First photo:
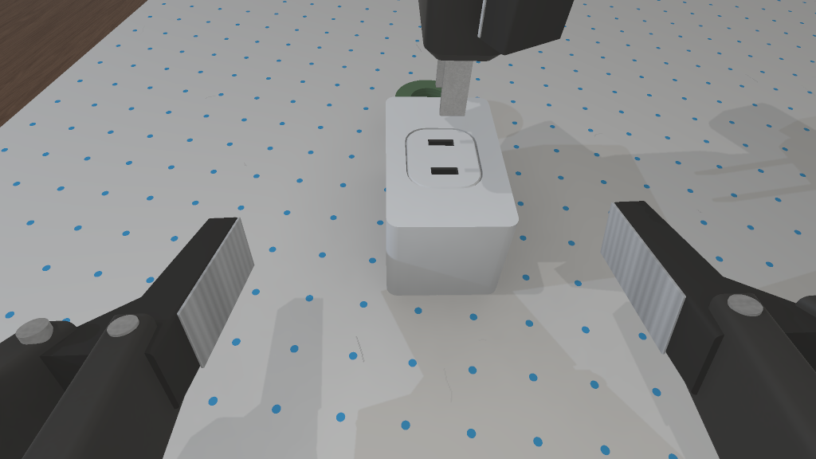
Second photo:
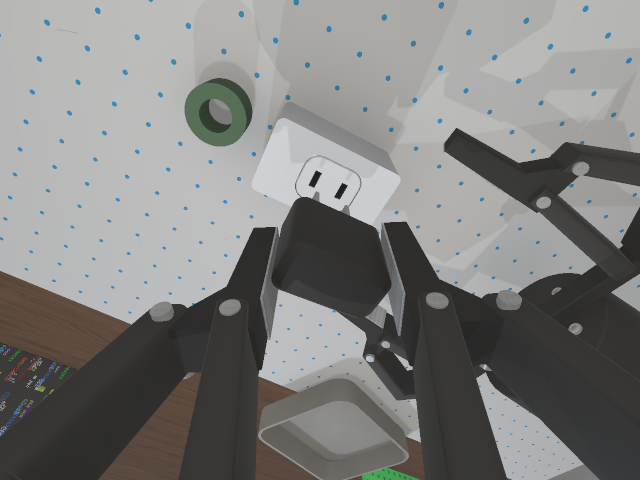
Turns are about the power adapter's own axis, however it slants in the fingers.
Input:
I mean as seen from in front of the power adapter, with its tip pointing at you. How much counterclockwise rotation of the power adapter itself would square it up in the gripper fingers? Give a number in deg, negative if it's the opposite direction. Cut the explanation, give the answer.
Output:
-29
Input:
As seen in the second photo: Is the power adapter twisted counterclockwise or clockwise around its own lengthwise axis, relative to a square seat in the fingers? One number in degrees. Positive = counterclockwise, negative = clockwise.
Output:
-29
